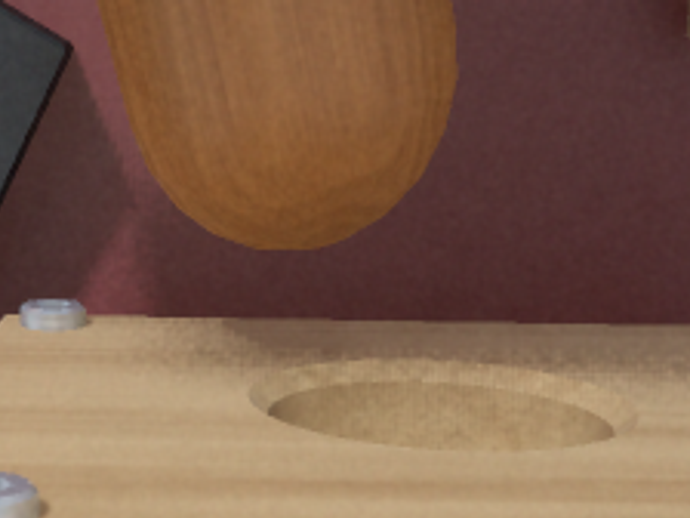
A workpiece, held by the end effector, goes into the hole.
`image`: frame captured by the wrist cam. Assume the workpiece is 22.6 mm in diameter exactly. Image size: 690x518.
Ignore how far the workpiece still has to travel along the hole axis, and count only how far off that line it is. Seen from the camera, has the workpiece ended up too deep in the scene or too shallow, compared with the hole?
Too deep
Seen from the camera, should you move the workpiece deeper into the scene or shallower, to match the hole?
Shallower
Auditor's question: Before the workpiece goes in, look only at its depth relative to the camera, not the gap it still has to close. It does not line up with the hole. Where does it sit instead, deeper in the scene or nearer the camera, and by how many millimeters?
Deeper in the scene, 9.6 mm
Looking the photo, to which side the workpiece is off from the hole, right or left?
Left
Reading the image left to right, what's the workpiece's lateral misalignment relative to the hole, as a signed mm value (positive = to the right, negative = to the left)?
-9.0 mm
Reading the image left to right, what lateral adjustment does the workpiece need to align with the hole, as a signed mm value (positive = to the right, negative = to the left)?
+9.0 mm
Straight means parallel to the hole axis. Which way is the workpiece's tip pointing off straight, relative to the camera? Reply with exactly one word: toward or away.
away
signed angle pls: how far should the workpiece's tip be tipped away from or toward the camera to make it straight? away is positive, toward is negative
-6°
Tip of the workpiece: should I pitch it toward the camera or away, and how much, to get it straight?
Toward, 6°
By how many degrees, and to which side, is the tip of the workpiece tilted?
16° to the right
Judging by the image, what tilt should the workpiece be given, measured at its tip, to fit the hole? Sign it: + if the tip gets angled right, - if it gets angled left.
-16°
